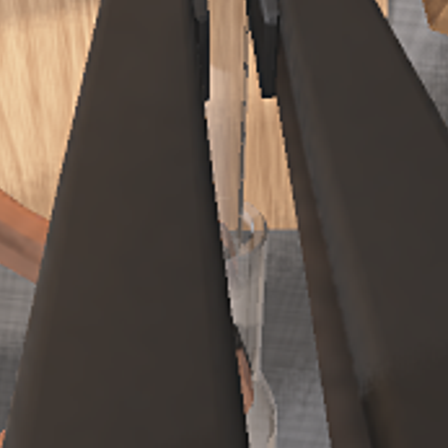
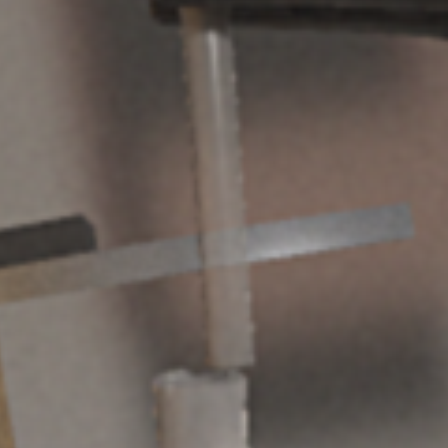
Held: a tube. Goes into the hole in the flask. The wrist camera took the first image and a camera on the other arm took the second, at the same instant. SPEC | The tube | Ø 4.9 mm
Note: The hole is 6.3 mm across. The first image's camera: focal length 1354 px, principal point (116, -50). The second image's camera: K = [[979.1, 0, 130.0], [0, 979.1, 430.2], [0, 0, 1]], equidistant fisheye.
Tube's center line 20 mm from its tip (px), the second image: (216, 168)
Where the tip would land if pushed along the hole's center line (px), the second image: (230, 376)
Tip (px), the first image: (220, 242)
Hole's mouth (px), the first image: (228, 226)
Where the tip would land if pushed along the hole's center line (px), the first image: (220, 250)
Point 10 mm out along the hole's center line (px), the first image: (229, 174)
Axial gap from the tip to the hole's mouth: 2 mm
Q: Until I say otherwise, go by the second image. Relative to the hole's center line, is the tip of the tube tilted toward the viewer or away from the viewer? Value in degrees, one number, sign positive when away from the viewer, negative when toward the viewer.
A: 0
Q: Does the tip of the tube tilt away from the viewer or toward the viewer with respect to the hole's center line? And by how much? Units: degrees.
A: 0 deg
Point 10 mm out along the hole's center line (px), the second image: (192, 282)
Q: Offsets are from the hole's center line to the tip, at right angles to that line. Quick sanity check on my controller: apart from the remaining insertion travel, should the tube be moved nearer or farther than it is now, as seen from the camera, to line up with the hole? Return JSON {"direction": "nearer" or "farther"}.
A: {"direction": "farther"}
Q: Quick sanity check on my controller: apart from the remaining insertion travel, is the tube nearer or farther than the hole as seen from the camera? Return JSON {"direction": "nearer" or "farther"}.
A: {"direction": "nearer"}
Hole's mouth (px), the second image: (198, 376)
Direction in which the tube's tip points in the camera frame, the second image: [0.08, 0.96, 0.26]
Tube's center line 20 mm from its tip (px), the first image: (222, 133)
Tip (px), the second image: (229, 362)
